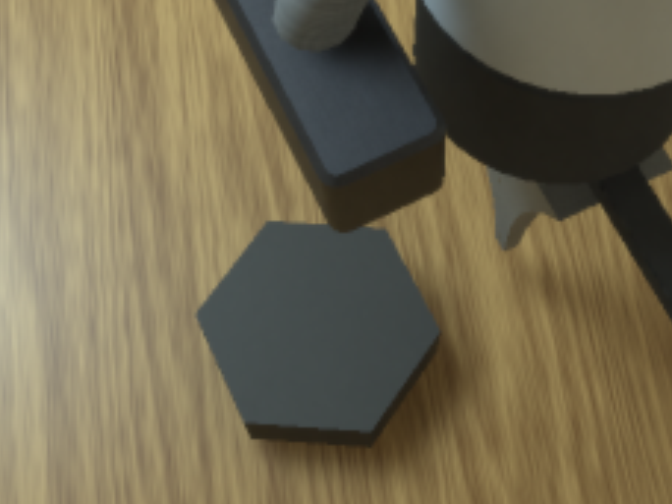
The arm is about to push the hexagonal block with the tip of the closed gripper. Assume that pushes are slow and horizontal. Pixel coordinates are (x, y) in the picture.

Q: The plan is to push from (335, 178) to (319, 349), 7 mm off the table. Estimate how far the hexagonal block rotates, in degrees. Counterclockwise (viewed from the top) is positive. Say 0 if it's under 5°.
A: 0
